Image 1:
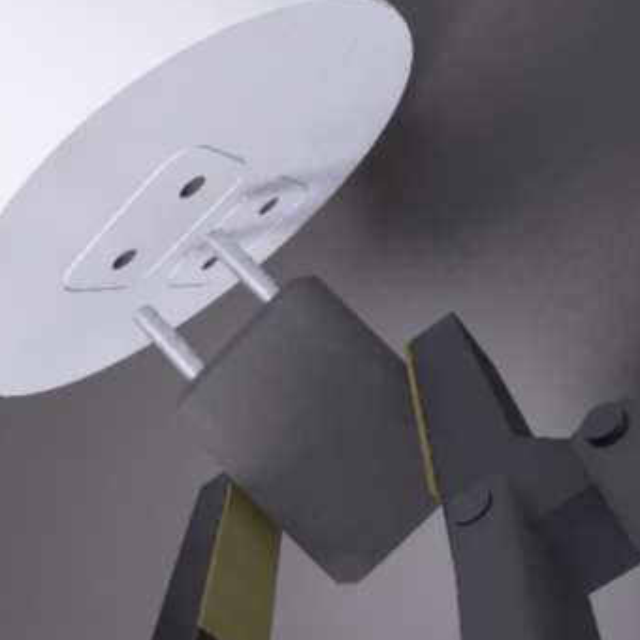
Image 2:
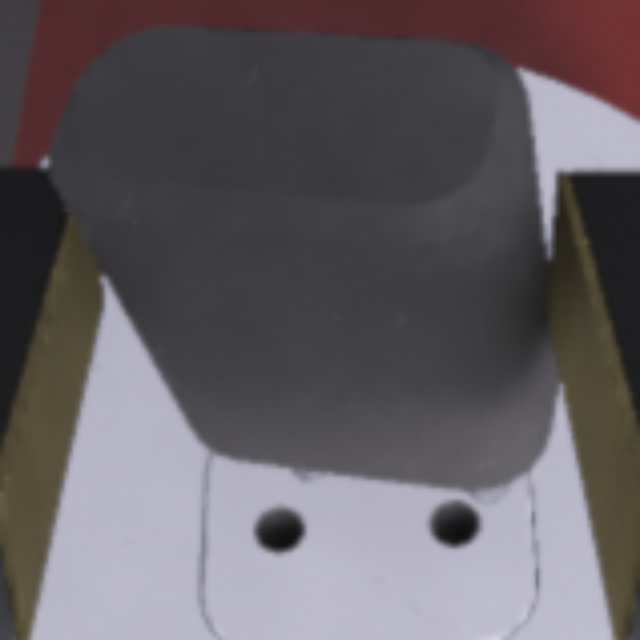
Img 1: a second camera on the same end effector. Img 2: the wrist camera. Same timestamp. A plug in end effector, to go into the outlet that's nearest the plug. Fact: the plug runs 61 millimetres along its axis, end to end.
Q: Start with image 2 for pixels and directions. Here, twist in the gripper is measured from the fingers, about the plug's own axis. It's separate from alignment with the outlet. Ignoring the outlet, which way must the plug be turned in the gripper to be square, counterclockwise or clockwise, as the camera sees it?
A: It must be turned counterclockwise in the gripper.
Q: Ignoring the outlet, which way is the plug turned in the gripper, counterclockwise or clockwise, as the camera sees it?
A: It's turned clockwise in the gripper.
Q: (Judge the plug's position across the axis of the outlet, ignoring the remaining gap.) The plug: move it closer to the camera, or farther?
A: Closer
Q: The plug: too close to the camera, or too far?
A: Too far
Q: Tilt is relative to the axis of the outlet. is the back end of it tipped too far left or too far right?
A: left
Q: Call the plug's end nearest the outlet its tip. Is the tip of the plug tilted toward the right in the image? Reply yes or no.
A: yes
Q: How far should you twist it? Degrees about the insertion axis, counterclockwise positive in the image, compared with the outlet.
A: +13
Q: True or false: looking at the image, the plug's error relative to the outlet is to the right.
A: True
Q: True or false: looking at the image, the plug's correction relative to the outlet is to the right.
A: False
